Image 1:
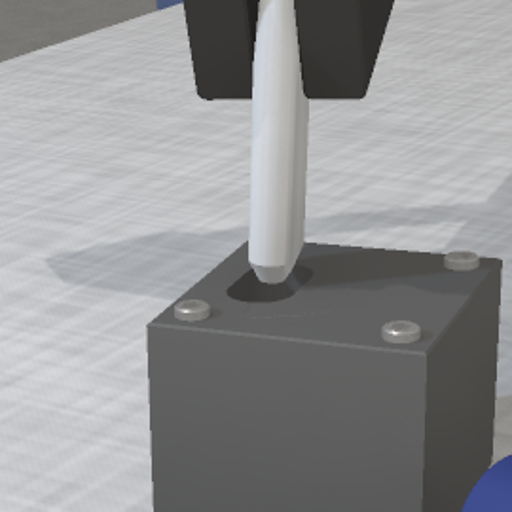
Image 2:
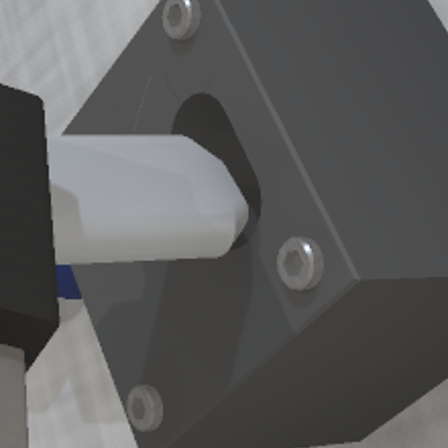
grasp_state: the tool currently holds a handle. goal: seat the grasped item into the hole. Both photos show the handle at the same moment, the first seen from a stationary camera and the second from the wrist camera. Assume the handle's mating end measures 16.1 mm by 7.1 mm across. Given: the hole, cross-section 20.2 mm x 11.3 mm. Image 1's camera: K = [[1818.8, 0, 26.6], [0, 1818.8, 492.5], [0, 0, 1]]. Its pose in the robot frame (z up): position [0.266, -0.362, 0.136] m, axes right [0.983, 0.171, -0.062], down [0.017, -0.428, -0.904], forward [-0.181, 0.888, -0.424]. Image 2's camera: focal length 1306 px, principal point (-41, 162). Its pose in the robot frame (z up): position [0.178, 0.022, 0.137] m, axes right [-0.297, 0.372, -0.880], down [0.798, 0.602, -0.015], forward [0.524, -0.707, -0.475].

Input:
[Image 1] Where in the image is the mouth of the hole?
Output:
(270, 282)

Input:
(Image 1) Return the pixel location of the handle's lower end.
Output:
(275, 273)

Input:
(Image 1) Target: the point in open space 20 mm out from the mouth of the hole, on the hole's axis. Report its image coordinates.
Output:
(269, 163)

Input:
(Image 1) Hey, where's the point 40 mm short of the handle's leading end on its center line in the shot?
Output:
(283, 31)

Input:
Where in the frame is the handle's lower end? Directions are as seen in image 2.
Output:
(226, 194)

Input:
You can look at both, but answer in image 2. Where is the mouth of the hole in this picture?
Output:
(213, 170)

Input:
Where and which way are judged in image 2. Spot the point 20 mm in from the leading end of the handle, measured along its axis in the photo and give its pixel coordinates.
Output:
(78, 197)

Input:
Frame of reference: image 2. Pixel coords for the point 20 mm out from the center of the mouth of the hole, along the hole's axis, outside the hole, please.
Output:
(71, 168)

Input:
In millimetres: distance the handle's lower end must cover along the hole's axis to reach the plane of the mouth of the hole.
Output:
0.2 mm

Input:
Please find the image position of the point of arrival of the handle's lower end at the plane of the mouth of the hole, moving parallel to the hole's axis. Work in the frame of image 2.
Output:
(227, 194)

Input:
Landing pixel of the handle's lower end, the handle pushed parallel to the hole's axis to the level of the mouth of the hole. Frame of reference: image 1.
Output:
(275, 275)

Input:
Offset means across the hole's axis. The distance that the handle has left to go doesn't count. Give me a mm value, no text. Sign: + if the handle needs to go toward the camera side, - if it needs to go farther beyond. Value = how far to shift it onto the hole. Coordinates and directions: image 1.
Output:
3.7

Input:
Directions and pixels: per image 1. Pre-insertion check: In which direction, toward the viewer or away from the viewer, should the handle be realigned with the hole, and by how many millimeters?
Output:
Toward the viewer, 3.7 mm

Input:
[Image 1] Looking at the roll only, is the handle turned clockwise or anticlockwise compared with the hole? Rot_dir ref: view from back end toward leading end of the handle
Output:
anticlockwise

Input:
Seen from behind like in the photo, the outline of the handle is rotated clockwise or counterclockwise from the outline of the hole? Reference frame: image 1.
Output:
counterclockwise

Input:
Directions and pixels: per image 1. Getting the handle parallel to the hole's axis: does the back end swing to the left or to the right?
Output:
left

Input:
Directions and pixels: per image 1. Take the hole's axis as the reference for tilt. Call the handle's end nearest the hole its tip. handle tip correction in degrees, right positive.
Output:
2.0

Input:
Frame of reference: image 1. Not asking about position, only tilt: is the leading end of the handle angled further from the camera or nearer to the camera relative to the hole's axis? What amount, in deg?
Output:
further, 0.7°
